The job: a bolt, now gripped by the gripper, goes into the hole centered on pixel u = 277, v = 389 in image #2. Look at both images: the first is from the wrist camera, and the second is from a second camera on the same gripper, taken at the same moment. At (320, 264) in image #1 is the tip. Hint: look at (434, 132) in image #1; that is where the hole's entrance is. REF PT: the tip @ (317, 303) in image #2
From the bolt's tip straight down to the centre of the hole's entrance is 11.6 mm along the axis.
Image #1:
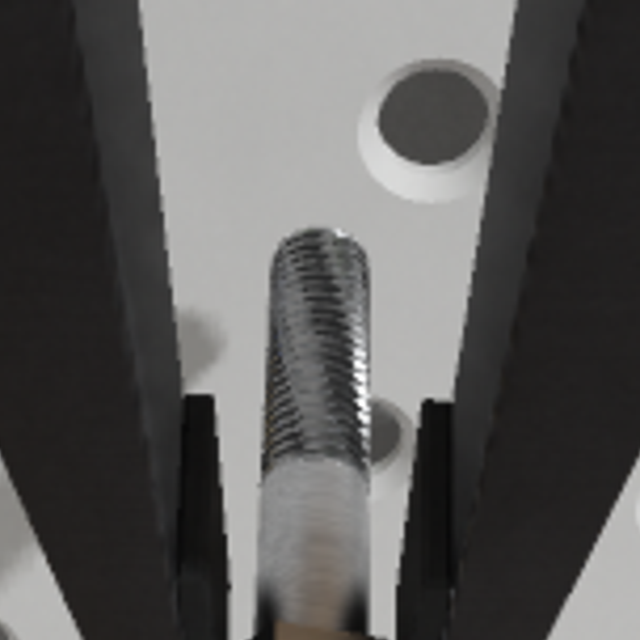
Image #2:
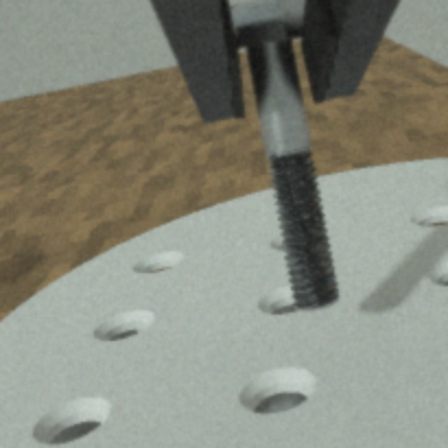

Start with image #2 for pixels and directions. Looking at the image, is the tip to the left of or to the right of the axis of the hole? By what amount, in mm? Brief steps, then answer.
Tip at (317, 303), hole at (277, 389)
Gap along the axis ≈ 11.6 mm
Pushed straight in, it lands at (327, 355)
Its miss has a component of 56.1 px to the right
Scale that way ≈ 4.99 px/mm
Offset = 56.1 / 4.99 = 11.2 mm
=> 11.2 mm right
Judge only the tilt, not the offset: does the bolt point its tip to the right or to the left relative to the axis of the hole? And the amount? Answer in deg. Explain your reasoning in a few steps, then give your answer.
Tip at (317, 303)
50 mm back along its center line: (272, 62)
If it were straight, that would be at (268, 64)
The difference has a component of 5.4 px to the right
At about 5.06 px/mm, that's 5.4 / 5.06 = 1.1 mm
Its back end leans asin(1.1 / 50) = 1° that way, so its tip points to the left
=> 1° left
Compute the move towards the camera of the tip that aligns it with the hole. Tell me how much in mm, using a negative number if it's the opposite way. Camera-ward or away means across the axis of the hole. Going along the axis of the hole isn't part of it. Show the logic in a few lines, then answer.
Image #2: tip at (317, 303), hole at (277, 389)
Image #1: tip at (320, 264), hole at (434, 132)
Let g be the gap along the axis, d the offset away from image #2's camera, and s the offset to the right in image #2
s ≈ 11.2 mm
In image #2 it looks 14.1 mm out along the axis: 0.86 g + 0.5 d - 0.02 s = 14.1
In image #1 it looks 10.8 mm out along the axis: 0.46 g + 0.87 d - 0.18 s = 10.8
Solving: g = 11.7 mm, d = 8.6 mm
=> 8.6
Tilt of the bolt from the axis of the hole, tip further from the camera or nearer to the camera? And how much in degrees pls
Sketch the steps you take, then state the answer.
If it were straight, the bolt would be seen about 65° from end-on
It's seen about 73° from end-on
Its back end leans 73 - 65 = 8° further from the camera, so its tip points nearer to the camera
=> 8° nearer
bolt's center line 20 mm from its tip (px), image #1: (316, 403)
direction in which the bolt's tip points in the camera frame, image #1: [0.01, -0.78, 0.63]
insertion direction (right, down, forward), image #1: [-0.02, -0.69, 0.73]
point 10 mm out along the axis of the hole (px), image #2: (267, 342)
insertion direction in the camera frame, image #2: [0.20, 0.97, 0.17]
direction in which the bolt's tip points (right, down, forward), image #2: [0.18, 0.98, 0.03]
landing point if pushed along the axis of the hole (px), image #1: (318, 206)
